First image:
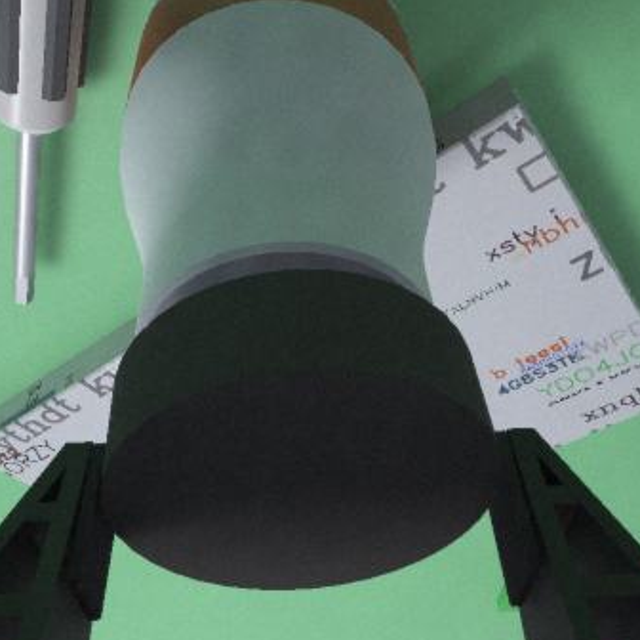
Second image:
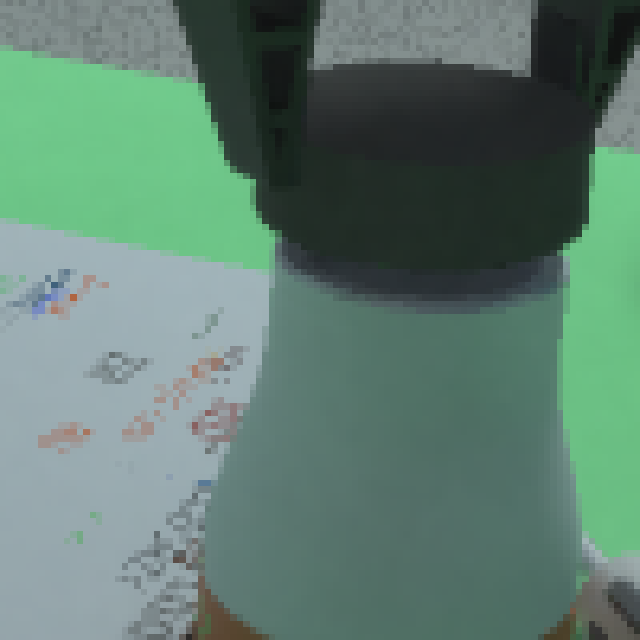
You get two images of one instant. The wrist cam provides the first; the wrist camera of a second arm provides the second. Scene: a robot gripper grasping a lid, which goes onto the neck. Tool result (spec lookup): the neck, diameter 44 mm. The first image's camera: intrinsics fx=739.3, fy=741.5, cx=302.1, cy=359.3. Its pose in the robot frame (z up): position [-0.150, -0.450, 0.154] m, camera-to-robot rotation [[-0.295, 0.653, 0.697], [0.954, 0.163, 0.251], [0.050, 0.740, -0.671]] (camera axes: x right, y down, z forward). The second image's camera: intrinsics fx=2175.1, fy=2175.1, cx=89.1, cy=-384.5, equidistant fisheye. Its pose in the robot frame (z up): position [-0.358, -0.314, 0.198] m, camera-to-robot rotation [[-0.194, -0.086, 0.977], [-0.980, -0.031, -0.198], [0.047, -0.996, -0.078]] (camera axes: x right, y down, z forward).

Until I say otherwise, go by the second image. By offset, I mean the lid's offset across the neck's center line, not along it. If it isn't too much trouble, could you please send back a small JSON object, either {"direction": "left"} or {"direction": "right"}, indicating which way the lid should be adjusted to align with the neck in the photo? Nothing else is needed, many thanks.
{"direction": "right"}
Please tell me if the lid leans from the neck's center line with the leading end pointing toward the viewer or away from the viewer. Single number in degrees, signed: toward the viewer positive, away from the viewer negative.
-1
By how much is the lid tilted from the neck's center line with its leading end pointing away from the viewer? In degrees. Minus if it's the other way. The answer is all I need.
1
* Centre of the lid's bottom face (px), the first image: (295, 403)
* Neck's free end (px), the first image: (288, 366)
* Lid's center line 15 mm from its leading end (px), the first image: (303, 497)
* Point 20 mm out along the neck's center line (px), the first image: (294, 485)
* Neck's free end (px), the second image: (422, 251)
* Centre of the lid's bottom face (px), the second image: (420, 209)
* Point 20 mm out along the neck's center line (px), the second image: (434, 123)
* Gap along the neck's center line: 6.5 mm
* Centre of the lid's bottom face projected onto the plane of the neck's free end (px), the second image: (416, 250)
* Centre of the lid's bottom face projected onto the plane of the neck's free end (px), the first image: (293, 368)
